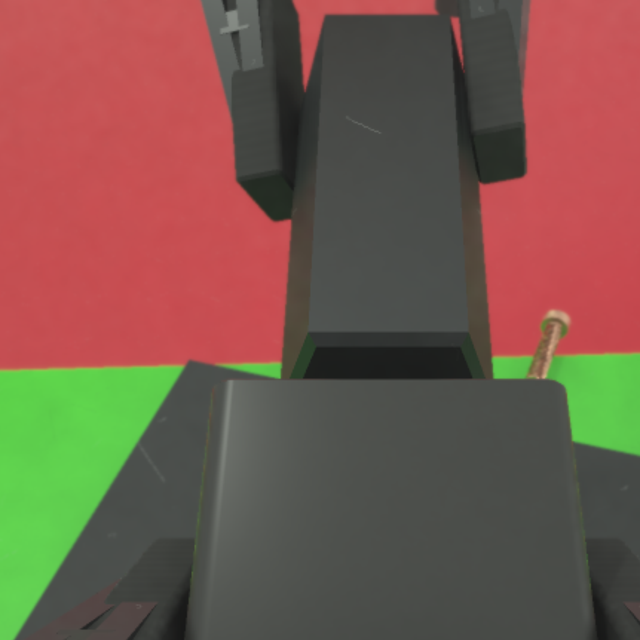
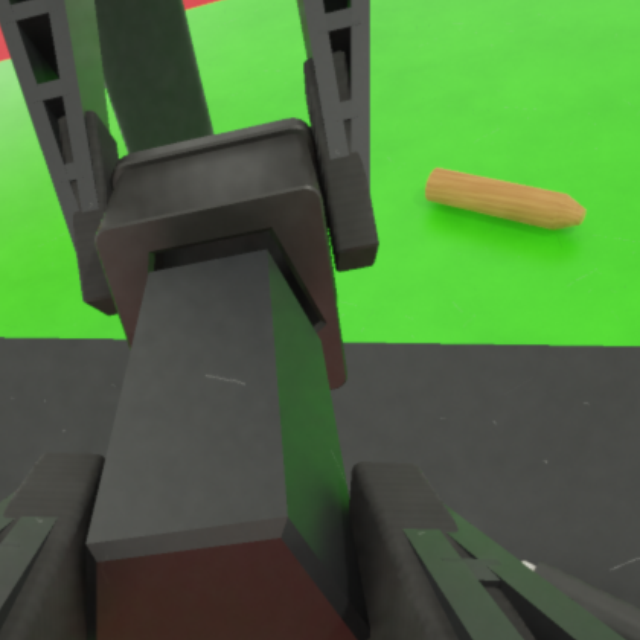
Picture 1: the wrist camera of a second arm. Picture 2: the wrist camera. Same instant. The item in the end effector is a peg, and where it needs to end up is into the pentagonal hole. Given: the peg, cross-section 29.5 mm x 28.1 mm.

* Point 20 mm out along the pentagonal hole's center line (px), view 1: [387, 325]
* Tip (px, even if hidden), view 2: [224, 328]
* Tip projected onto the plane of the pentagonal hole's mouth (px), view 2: [225, 305]
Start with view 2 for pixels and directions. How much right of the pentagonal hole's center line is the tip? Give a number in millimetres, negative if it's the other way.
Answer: 0
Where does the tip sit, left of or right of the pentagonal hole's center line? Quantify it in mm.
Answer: 0 mm
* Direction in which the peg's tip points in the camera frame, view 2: [0.04, -0.57, 0.82]
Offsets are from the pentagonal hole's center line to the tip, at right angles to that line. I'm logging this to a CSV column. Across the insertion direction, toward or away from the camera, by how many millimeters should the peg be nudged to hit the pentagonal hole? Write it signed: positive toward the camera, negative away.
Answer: -2
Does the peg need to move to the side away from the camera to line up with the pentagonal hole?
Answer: Yes
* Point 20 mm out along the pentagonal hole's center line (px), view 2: [226, 379]
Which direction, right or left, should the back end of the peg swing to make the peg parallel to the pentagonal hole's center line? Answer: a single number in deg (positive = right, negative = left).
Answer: 0
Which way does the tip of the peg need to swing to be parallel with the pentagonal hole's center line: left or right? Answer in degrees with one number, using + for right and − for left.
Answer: 0
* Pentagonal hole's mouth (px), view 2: [227, 314]
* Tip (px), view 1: [387, 396]
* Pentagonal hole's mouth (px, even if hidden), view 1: [387, 456]
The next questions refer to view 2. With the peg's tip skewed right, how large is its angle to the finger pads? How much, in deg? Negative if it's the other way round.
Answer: 0
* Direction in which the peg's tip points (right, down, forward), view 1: [0.00, 0.91, -0.41]
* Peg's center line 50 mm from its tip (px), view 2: [217, 567]
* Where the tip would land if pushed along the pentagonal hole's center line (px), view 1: [387, 450]
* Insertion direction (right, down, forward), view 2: [0.04, -0.57, 0.82]
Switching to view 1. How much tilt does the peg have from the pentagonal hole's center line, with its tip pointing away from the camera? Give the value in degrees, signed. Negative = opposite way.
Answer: 0
